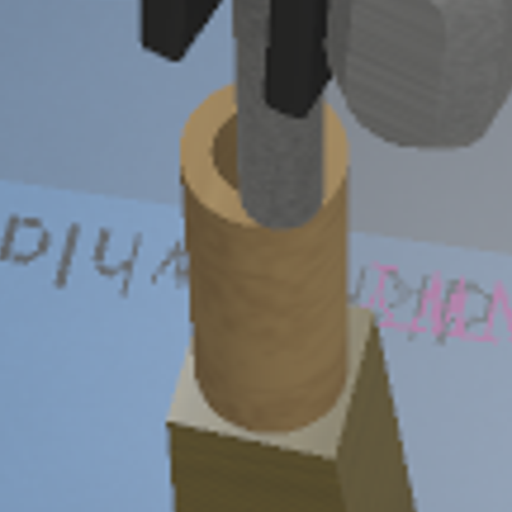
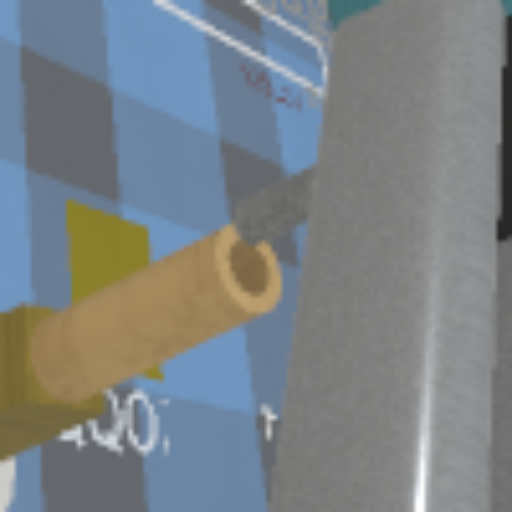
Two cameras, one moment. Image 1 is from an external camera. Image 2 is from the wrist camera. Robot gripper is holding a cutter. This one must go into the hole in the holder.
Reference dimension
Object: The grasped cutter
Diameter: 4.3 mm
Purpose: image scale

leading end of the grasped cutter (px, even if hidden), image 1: [281, 197]
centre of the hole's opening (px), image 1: [264, 151]
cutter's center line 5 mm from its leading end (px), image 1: [280, 145]
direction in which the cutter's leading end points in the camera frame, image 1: [-0.08, 0.37, 0.92]
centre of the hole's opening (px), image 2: [249, 267]
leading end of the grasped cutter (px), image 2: [245, 224]
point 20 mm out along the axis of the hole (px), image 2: [423, 180]
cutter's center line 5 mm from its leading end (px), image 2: [287, 204]
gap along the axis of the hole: 2 mm
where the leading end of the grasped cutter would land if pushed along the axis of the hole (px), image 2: [232, 231]
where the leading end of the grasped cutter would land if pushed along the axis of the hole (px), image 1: [281, 212]
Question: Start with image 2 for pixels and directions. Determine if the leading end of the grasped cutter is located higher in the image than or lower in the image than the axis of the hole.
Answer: higher
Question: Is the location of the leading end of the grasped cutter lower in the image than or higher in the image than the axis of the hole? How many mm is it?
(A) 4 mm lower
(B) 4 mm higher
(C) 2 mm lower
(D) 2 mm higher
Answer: B
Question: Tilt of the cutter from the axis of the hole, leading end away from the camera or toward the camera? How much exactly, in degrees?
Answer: away, 1 degree
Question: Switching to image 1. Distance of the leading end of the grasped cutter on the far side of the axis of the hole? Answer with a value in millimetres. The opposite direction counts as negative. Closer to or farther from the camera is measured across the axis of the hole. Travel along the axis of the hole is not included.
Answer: -3
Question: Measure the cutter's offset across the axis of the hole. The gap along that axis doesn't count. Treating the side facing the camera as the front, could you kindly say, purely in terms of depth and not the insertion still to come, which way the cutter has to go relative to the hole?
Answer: Toward the back
